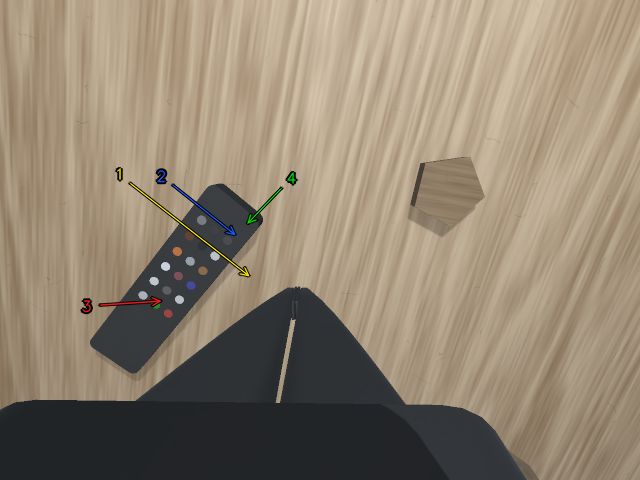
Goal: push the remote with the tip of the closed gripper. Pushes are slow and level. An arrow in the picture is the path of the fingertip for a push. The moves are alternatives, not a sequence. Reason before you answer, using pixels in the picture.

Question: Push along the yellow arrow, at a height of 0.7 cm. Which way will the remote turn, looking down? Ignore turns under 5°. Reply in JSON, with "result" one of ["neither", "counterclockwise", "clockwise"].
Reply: Center of mass: (175, 282)
Path: (130, 183) to (248, 275)
Looking along the push, its line passes 4.3 cm left of the center of mass.
Pushing on the left turns it clockwise.
Answer: {"result": "clockwise"}

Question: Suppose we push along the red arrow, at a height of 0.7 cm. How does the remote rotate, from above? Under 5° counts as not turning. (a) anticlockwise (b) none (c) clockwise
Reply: Center of mass: (175, 282)
Path: (100, 305) to (160, 301)
Looking along the push, its line passes 1.6 cm right of the center of mass.
Pushing on the right turns it counterclockwise.
Answer: a
